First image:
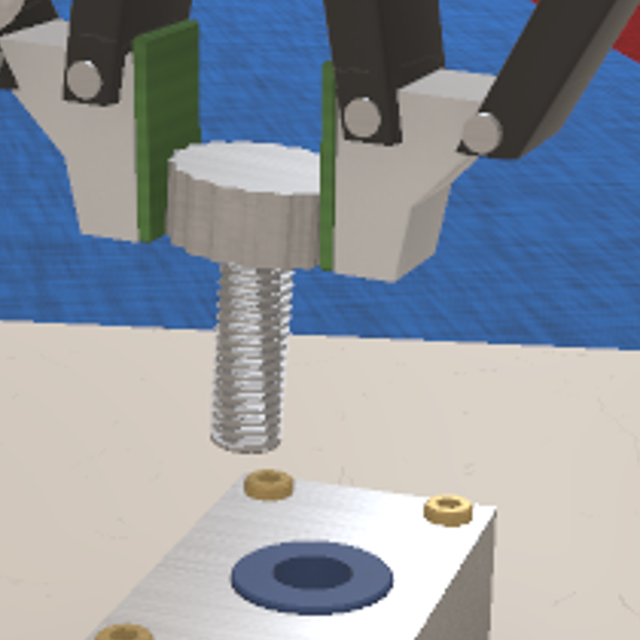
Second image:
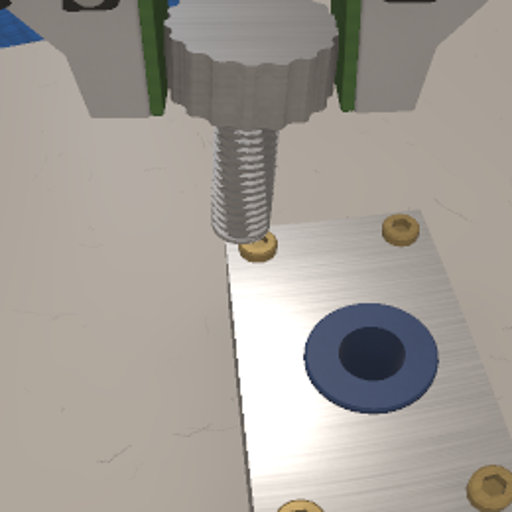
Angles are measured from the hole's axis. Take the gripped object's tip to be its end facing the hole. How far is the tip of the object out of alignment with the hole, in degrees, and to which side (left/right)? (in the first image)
4 degrees, left
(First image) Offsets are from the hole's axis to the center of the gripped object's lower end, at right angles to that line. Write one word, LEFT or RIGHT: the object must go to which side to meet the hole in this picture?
RIGHT
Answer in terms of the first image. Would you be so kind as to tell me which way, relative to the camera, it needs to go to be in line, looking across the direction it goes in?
Toward the camera
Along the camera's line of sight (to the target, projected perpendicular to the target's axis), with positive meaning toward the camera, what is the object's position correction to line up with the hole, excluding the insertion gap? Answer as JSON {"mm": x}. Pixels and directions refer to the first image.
{"mm": 29}
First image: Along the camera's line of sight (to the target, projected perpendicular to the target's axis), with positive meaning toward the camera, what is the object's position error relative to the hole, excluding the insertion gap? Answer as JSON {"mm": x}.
{"mm": -29}
